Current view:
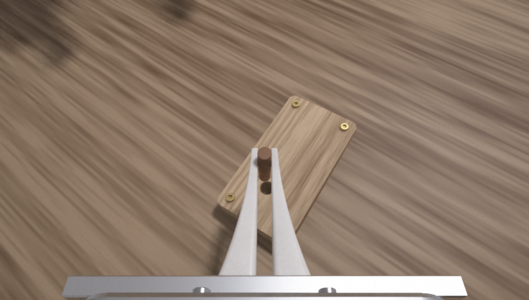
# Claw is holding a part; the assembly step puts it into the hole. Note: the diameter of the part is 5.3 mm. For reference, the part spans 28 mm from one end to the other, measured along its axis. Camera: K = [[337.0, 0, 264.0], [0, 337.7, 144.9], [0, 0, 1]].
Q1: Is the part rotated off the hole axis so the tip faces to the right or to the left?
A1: left
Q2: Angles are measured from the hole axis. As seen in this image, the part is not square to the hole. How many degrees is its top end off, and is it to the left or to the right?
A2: 3.3 degrees, to the right
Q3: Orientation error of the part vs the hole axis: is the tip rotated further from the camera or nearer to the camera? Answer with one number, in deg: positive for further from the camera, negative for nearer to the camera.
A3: 5.8
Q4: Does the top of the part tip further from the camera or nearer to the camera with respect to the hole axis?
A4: nearer
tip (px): (264, 176)
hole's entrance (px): (266, 187)
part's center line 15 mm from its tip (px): (264, 164)
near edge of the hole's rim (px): (268, 194)
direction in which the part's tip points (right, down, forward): [0.00, 0.39, 0.92]
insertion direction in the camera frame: [0.07, 0.47, 0.88]
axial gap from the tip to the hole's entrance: 15 mm
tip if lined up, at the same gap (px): (264, 175)
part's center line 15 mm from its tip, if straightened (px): (261, 161)
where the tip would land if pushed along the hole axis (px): (266, 188)
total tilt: 6.7 degrees
